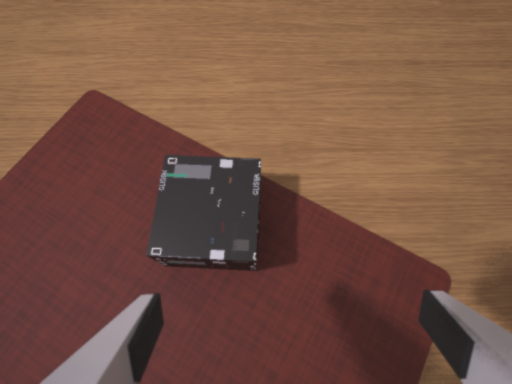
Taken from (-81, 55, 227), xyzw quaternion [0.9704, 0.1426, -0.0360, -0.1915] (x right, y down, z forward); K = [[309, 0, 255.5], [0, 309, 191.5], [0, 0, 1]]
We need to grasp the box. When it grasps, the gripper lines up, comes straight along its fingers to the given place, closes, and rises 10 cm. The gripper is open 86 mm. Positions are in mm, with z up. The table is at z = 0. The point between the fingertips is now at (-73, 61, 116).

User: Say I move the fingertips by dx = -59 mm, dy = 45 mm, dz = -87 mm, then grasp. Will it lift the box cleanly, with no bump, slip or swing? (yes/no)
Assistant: yes

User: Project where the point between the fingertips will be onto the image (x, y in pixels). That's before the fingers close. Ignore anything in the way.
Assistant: (210, 215)
